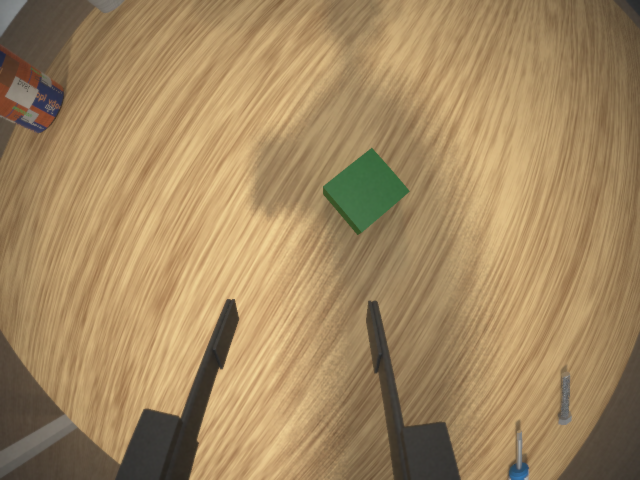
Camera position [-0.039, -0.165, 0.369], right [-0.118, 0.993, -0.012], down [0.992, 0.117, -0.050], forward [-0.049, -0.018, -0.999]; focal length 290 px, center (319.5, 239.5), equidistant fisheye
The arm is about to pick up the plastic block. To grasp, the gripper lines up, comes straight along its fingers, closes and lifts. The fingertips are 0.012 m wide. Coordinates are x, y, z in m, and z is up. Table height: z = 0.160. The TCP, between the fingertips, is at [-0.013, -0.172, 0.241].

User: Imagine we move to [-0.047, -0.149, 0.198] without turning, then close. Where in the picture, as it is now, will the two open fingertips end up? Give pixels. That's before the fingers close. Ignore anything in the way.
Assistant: [301, 243] and [399, 243]

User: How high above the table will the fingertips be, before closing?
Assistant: 0.038 m

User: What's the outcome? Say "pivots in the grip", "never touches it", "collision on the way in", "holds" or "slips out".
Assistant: never touches it
